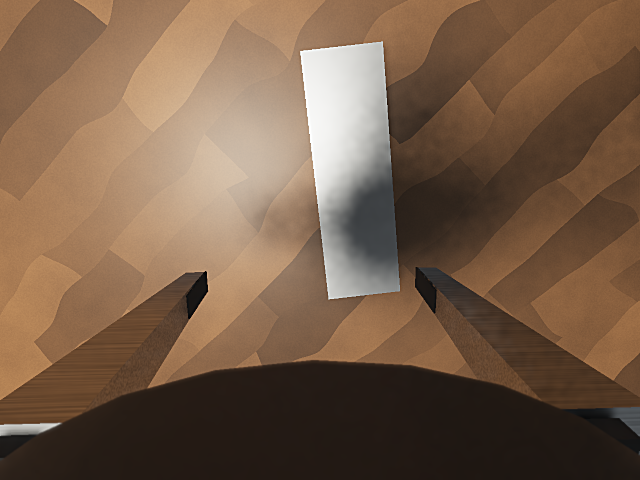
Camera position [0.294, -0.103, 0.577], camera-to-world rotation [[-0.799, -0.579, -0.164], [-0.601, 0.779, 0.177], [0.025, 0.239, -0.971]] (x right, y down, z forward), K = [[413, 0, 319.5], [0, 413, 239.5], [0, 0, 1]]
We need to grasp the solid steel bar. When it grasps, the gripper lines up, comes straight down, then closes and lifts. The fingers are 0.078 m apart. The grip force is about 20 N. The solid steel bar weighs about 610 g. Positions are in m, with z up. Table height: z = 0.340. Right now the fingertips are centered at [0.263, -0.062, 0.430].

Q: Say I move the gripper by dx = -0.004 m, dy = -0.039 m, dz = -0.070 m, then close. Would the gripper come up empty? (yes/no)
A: yes
